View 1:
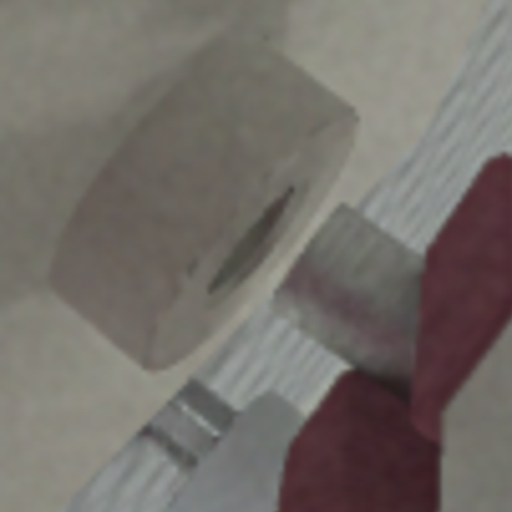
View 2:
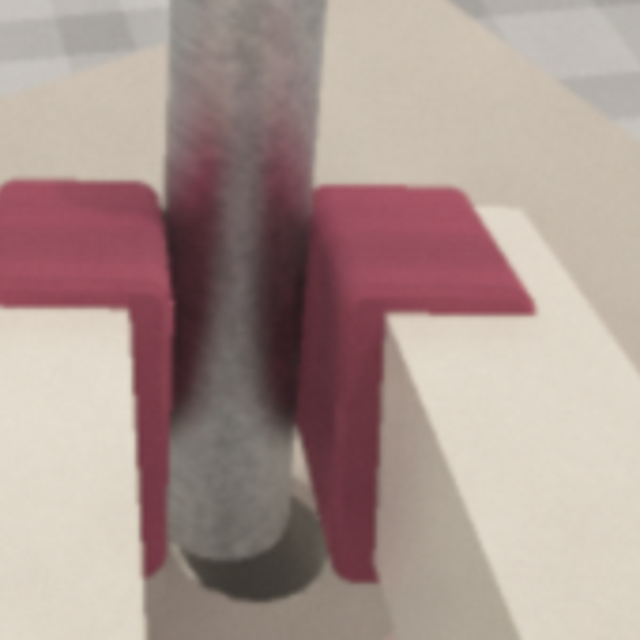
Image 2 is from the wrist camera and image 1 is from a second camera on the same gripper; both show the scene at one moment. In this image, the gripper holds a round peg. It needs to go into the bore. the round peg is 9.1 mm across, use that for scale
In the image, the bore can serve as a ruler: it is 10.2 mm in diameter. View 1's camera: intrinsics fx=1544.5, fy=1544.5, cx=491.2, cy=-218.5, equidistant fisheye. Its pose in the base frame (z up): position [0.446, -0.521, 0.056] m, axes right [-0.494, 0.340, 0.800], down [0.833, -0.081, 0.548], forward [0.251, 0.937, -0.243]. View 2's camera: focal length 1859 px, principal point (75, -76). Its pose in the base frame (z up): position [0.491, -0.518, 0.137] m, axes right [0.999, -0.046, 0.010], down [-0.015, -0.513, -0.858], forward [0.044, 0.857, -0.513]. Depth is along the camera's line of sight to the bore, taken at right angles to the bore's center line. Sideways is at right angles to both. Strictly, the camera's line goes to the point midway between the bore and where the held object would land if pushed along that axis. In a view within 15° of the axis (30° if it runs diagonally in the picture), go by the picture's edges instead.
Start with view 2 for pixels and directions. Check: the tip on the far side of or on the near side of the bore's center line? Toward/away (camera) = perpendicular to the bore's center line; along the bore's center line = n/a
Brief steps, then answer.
View 2: tip at (220, 509), bore at (253, 532)
View 1: tip at (305, 255), bore at (257, 245)
Let g be the gap along the axis, d the offset away from view 2's camera, and s the offset to the right in view 2
s ≈ -2.4 mm
In view 2 it looks 1.2 mm out along the axis: 0.66 g + 0.75 d + 0.01 s = 1.2
In view 1 it looks 3.0 mm out along the axis: 0.98 g + 0.17 d + 0.08 s = 3.0
Solving: g = 3.5 mm, d = -1.5 mm
=> near side
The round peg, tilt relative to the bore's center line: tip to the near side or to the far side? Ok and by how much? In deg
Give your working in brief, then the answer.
Tip at (220, 509)
30 mm back along its center line: (241, 126)
If it were straight, that would be at (245, 154)
The difference has a component of 28.7 px to the far side
At about 10.22 px/mm, that's 28.7 / 10.22 = 2.8 mm
Its rear end leans asin(2.8 / 30) = 5° that way, so its tip points to the near side
=> 5° to the near side
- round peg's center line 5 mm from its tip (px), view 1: (365, 296)
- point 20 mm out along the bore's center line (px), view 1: (484, 418)
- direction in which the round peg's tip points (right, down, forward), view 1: [-0.83, -0.54, 0.15]
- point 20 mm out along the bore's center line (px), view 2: (272, 313)
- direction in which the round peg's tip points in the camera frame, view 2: [-0.01, 0.90, 0.43]
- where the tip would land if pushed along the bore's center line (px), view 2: (218, 545)
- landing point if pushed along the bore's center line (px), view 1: (266, 224)
